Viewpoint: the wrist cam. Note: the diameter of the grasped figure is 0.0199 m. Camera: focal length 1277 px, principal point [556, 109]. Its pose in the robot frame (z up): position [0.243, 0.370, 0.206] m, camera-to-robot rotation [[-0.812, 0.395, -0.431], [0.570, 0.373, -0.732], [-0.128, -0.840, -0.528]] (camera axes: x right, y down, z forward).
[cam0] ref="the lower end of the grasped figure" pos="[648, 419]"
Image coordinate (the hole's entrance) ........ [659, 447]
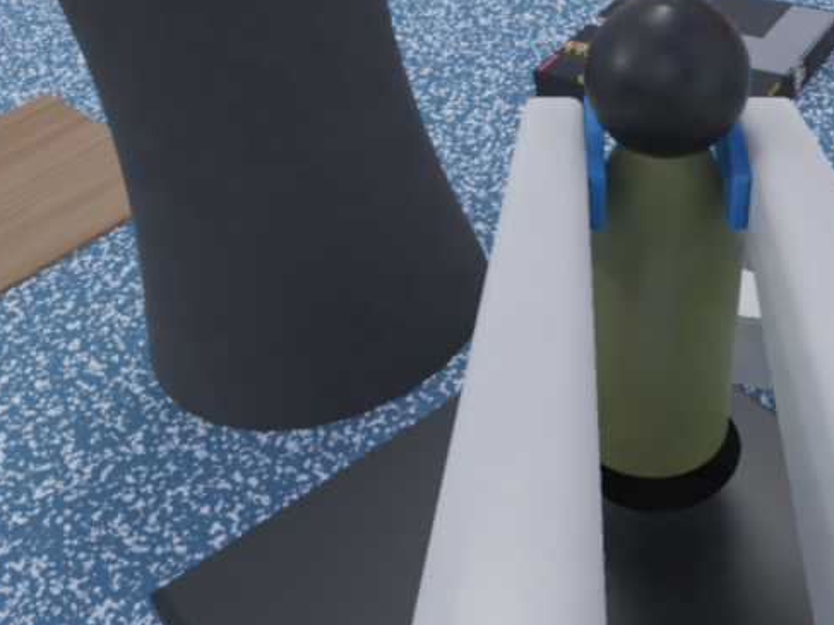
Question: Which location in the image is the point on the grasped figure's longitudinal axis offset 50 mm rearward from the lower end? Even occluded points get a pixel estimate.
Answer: [666, 83]
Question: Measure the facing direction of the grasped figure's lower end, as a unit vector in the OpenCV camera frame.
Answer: [0.00, 0.85, 0.53]
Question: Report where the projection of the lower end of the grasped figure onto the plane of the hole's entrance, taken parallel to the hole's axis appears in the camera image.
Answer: [656, 480]
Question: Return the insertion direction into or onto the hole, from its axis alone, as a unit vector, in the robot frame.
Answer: [0.00, 0.00, -1.00]
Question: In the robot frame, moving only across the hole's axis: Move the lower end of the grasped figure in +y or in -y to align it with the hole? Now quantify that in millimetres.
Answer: -y, 4 mm
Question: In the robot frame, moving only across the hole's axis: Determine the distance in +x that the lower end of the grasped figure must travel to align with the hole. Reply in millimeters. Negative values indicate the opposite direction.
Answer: -4
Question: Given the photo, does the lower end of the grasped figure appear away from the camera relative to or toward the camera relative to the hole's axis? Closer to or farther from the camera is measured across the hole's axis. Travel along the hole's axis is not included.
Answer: toward
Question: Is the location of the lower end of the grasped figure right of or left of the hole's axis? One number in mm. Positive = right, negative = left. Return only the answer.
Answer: -1
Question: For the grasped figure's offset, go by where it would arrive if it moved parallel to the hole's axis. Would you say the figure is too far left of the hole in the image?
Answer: Yes
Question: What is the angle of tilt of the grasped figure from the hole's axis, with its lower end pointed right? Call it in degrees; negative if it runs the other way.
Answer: -7
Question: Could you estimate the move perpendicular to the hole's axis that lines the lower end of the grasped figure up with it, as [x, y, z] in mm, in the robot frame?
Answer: [-3.9, -4.2, 0.0]
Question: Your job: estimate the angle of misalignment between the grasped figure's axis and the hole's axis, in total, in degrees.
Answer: 7°
